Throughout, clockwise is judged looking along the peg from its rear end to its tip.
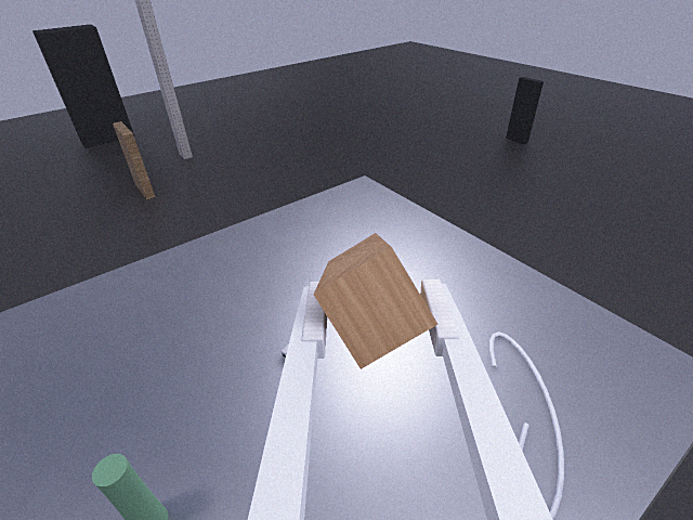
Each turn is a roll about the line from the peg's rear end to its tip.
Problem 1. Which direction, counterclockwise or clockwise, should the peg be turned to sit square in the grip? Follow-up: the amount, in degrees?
Clockwise, 30°
